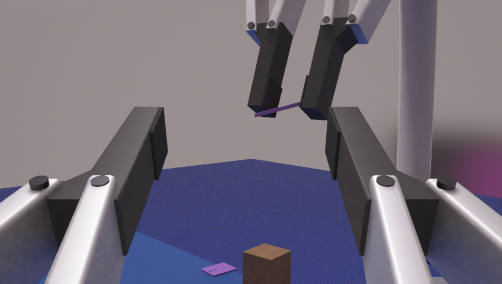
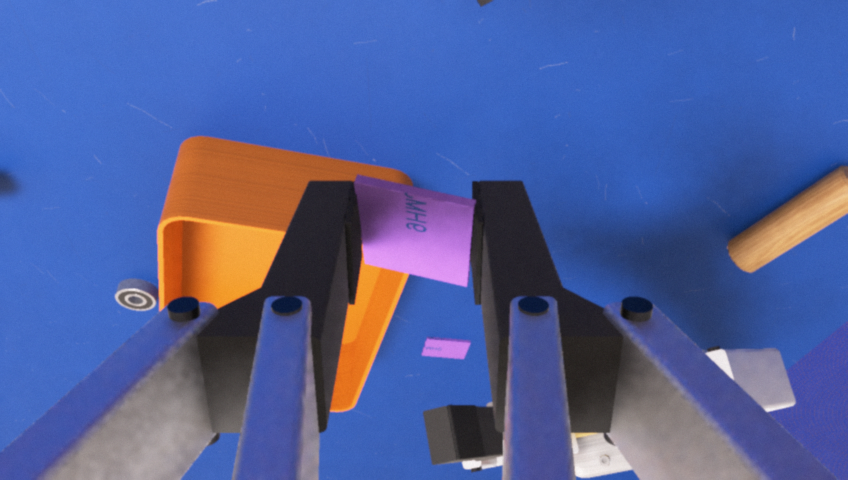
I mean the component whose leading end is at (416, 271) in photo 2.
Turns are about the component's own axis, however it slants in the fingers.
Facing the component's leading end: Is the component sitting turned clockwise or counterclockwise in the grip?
counterclockwise
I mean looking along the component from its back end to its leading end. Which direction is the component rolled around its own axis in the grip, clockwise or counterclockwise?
clockwise
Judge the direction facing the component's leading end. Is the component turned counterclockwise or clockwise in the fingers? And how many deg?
counterclockwise, 14.7°
